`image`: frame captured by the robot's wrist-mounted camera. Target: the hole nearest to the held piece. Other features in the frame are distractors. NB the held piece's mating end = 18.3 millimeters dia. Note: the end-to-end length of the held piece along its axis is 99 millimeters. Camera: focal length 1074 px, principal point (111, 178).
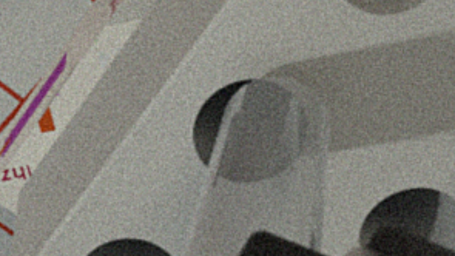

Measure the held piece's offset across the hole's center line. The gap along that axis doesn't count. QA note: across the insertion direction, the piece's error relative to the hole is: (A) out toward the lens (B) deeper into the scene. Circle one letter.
A
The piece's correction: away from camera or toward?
Away from the camera.
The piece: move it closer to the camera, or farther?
Farther
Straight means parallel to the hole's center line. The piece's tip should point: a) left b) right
a
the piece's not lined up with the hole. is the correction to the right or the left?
to the left
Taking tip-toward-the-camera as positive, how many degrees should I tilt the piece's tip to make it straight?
4 degrees
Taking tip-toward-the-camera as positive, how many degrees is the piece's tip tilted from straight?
-4 degrees
